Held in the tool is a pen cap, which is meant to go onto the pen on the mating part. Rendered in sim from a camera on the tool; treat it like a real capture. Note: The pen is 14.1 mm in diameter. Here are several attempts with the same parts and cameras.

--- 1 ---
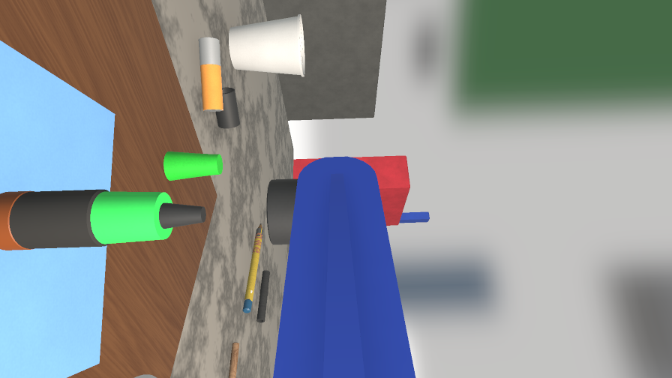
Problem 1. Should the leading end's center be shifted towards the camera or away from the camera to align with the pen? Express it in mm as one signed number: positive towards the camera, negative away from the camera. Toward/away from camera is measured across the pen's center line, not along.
0
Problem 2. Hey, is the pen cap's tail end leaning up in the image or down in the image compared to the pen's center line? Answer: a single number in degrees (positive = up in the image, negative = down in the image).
0
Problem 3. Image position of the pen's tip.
[203, 214]

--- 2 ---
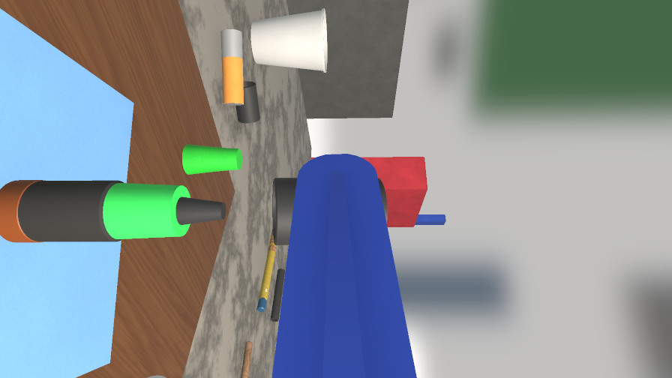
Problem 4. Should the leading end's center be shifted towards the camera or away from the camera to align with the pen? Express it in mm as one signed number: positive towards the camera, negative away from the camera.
+5
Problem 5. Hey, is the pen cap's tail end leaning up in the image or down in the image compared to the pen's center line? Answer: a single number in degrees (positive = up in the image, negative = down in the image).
+1
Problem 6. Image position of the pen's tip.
[223, 210]

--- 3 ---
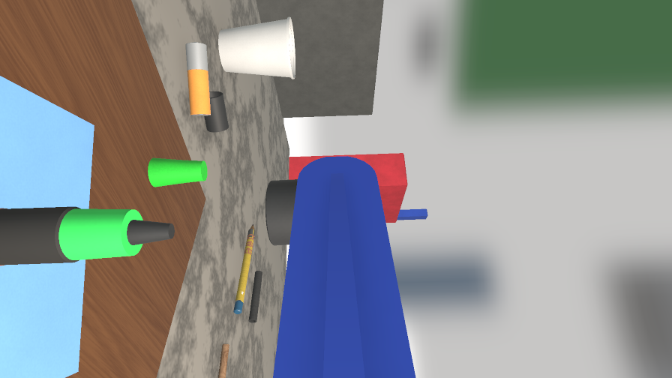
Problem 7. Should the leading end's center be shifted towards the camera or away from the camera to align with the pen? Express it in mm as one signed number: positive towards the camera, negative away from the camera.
-2
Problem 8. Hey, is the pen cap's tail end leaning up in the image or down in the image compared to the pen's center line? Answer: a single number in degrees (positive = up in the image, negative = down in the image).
+1
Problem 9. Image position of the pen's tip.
[171, 231]

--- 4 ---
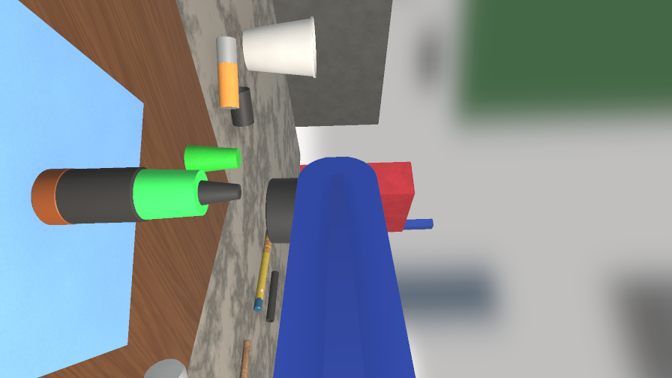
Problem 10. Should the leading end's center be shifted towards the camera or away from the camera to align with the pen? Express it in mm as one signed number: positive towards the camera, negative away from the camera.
-3
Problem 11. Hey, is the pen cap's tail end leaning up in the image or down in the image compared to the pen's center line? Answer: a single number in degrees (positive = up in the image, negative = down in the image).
-1
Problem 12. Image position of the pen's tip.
[239, 191]

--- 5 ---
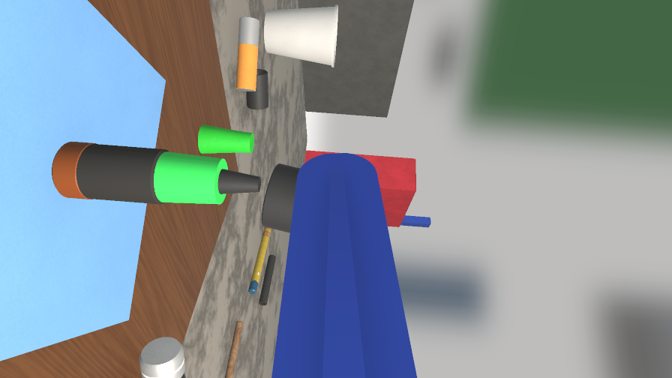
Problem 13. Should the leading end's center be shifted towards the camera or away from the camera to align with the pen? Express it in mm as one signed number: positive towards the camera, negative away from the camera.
-3
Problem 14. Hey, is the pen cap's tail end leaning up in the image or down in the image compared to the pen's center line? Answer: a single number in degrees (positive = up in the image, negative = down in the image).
-9
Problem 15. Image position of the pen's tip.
[259, 184]

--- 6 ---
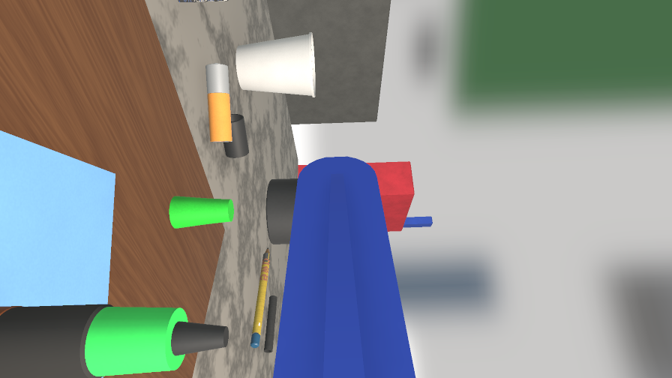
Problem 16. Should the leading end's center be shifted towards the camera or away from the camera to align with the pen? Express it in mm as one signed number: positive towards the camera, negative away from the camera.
+17
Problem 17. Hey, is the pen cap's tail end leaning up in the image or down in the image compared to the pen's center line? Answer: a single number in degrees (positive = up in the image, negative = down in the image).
0
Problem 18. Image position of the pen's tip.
[226, 336]

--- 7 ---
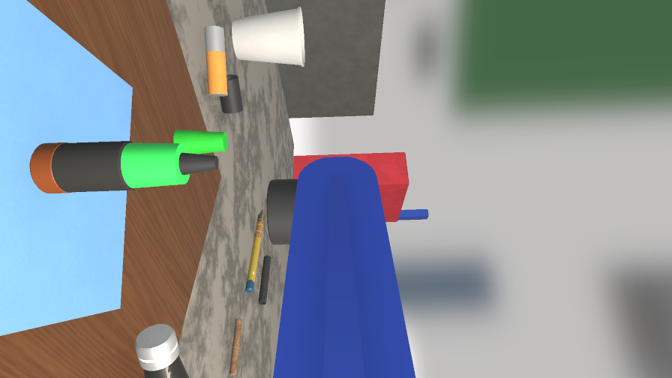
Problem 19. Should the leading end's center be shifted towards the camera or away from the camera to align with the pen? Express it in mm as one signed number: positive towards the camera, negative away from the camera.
-17
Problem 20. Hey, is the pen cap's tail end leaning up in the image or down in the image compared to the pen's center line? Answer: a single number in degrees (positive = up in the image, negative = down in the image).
0
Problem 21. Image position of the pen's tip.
[216, 162]

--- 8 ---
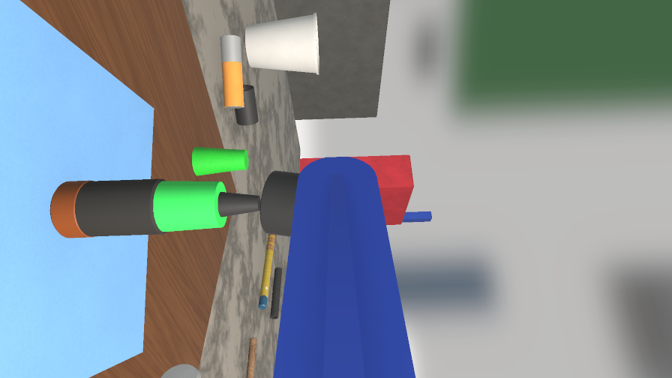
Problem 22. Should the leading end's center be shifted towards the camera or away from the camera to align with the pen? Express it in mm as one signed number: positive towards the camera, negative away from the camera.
0
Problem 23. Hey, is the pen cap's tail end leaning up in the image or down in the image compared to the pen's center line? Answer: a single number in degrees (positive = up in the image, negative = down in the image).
-9
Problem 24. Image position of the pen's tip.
[259, 203]
